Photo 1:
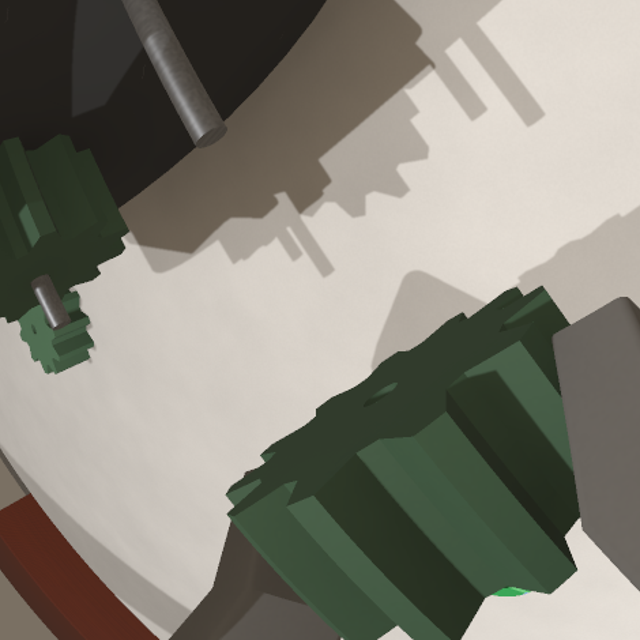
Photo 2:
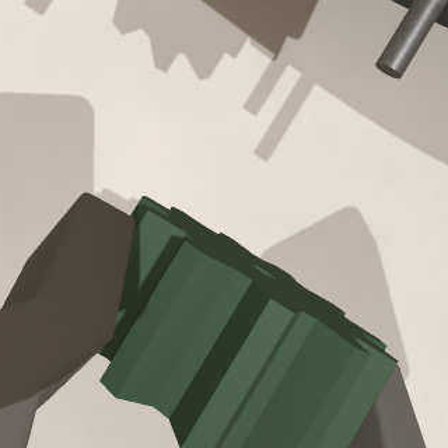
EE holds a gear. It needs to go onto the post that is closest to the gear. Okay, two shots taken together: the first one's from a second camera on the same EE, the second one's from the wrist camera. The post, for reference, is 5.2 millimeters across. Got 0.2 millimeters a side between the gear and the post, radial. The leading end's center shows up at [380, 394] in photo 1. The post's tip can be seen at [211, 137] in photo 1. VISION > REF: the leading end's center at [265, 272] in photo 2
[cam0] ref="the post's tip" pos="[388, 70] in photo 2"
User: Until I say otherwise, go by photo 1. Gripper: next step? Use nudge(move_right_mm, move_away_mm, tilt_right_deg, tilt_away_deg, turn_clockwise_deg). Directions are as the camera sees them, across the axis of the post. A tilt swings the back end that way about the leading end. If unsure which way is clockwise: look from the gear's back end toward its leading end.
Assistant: nudge(0.0, 0.0, 0, 0, 0)
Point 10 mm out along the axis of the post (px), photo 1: [245, 195]
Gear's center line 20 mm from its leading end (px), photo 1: [464, 500]
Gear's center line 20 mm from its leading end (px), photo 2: [206, 370]
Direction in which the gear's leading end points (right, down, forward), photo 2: [0.52, -0.85, 0.05]
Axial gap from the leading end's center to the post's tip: 43 mm
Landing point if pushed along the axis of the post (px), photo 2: [388, 70]
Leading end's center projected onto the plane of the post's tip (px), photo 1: [211, 137]
